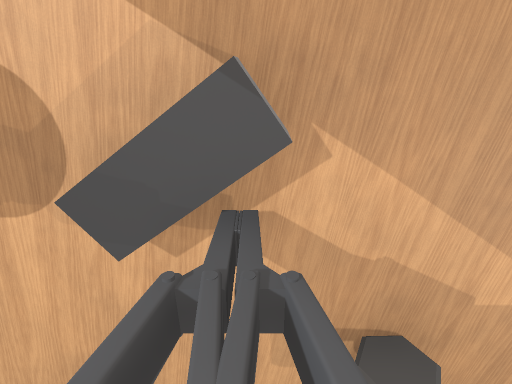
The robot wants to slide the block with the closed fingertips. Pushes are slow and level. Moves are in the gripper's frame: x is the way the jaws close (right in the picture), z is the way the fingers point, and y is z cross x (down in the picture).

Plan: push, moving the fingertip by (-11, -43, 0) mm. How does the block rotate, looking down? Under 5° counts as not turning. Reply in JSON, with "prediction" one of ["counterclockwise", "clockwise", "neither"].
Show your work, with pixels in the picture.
The push goes from (240, 227) to (214, 150).
In the picture, it goes mostly up.
The center of mass is at (175, 164).
The push's line passes right of the center of mass.
Pushing up, right of the center of mass, turns it counterclockwise.
Answer: {"prediction": "counterclockwise"}
